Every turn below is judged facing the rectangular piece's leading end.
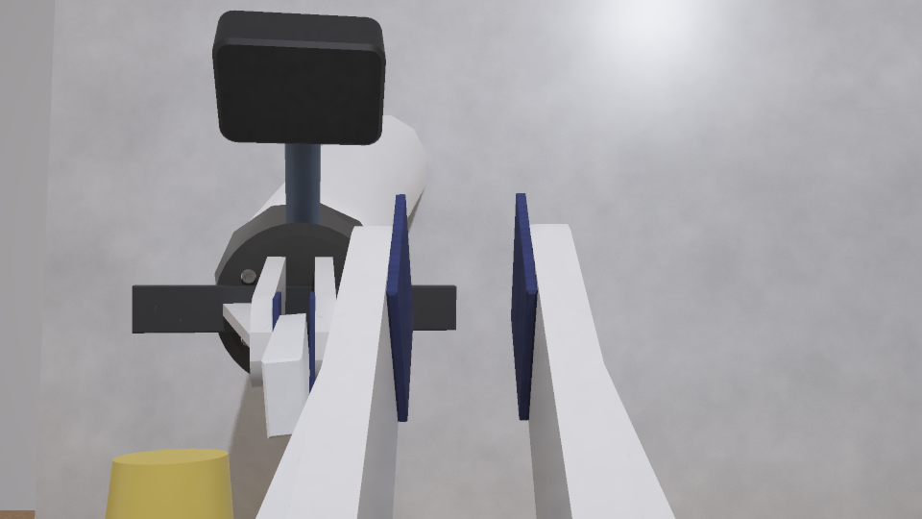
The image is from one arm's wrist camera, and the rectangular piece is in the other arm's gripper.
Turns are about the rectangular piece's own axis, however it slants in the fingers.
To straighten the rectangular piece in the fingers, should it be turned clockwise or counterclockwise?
clockwise
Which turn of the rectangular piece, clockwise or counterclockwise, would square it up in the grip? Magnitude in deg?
4.6 degrees clockwise
